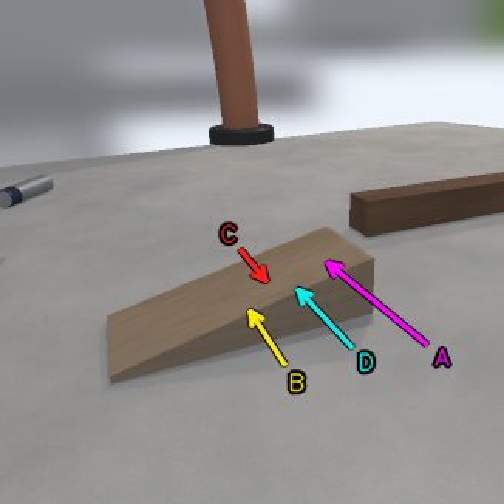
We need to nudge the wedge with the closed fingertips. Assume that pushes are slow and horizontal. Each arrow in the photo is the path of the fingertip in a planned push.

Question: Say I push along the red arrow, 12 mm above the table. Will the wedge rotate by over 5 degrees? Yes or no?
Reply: No
